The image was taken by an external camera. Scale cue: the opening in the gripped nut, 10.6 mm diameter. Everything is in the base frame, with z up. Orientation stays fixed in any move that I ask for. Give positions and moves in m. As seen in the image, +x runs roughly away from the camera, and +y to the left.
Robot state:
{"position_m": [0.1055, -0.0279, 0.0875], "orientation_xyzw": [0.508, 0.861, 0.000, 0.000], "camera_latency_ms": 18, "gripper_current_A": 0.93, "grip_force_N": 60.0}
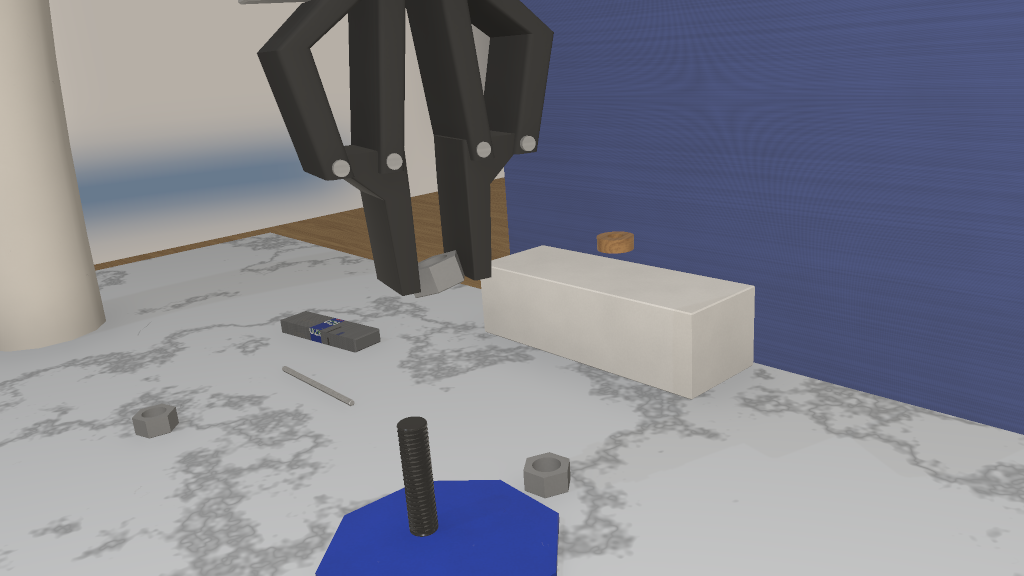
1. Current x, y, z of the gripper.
[0.1055, -0.0279, 0.0875]
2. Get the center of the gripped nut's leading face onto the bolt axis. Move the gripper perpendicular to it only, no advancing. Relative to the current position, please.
[-0.0078, 0.0126, 0.0000]
